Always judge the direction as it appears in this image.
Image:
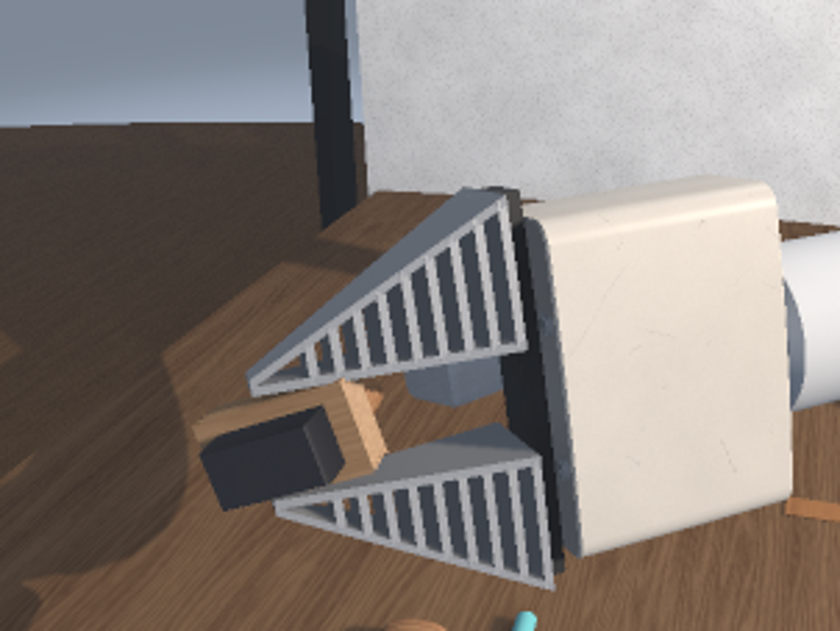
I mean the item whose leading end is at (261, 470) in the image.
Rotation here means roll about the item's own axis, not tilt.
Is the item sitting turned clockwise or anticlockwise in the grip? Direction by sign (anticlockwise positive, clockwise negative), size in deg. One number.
11.2
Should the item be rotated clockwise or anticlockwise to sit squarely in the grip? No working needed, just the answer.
clockwise
